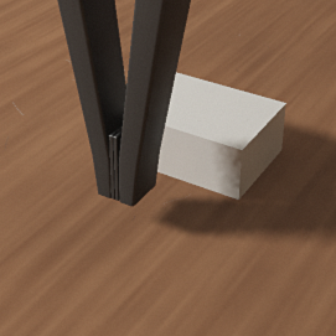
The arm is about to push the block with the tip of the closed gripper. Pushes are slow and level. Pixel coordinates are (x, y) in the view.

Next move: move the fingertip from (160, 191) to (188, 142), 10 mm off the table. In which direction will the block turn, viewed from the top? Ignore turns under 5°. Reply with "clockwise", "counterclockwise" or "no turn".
no turn
